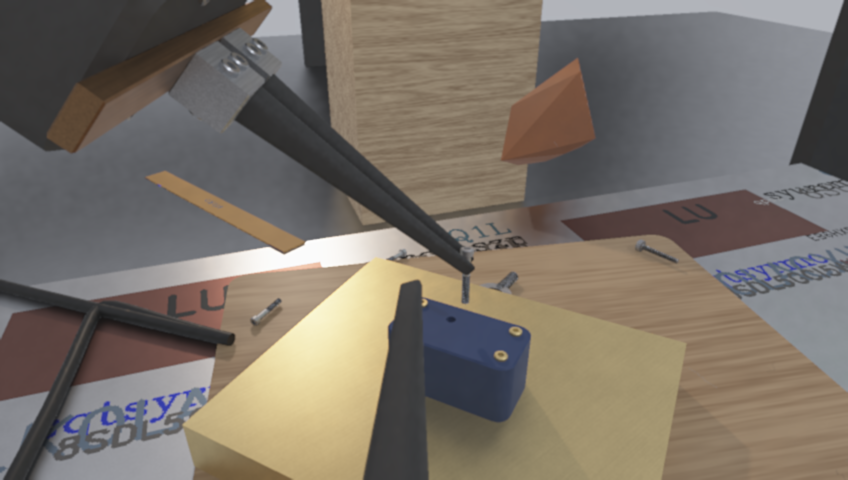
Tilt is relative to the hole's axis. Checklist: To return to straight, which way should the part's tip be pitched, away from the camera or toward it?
The tip should be pitched 11° away from the camera.
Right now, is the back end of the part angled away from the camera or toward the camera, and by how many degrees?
Away from the camera, 11 degrees
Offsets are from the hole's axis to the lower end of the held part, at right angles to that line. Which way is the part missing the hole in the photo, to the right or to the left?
It's missing it to the right.
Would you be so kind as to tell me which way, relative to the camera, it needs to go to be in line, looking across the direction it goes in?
Away from the camera
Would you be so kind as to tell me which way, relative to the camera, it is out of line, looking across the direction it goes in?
Toward the camera
